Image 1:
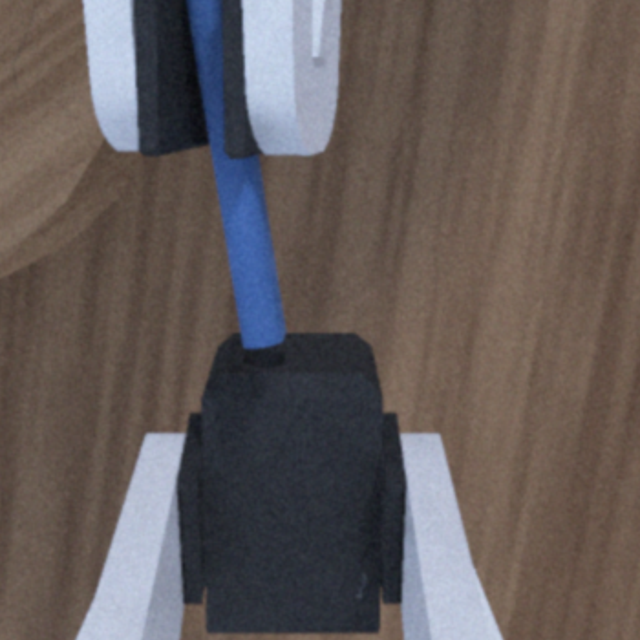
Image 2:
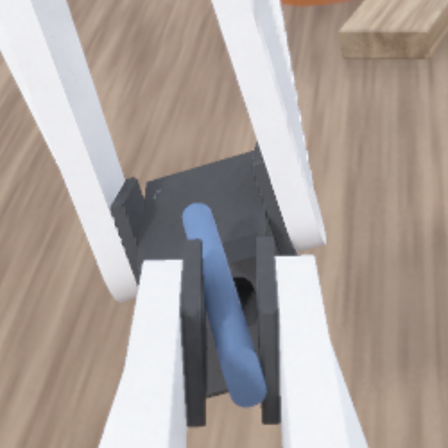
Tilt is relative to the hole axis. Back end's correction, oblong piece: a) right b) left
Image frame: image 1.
a

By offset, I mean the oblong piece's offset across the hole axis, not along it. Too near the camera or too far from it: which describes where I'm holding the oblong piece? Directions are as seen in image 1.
Too near the camera.

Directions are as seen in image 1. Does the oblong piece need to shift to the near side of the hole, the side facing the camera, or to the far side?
far
